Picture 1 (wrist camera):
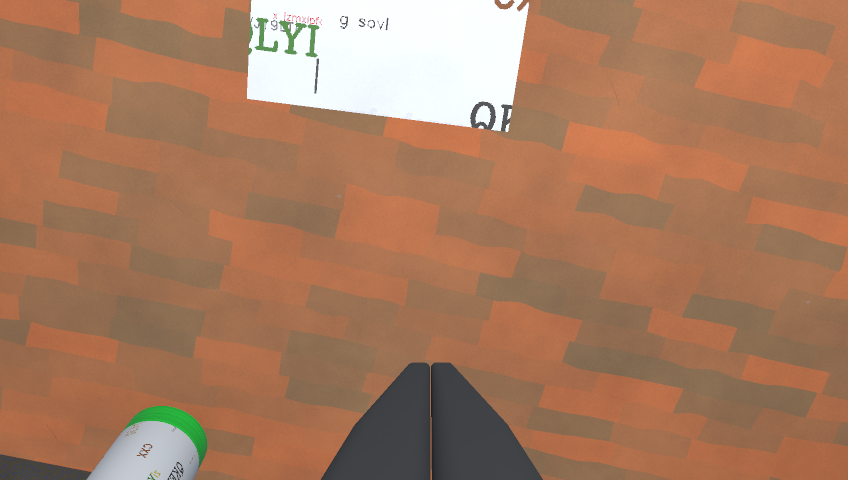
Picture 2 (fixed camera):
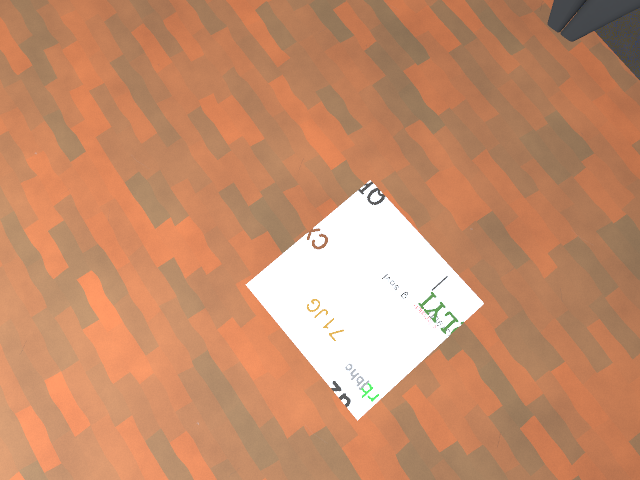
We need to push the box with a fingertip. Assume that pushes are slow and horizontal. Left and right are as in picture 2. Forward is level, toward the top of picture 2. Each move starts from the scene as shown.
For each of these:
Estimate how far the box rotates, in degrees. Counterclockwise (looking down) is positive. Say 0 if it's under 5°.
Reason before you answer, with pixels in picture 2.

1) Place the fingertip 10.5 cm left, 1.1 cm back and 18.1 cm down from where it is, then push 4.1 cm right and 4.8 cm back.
Center of mass: [360, 295]
Path: [281, 210] to [336, 274]
Looking along the push, its line passes 0.1 cm right of the center of mass.
That leaves almost no lever to turn it.
Answer: 0

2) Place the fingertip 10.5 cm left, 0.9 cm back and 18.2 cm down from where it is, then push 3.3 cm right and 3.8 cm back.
Center of mass: [360, 295]
Path: [282, 207] to [326, 258]
Looking along the push, its line passes 0.1 cm left of the center of mass.
That leaves almost no lever to turn it.
Answer: 0
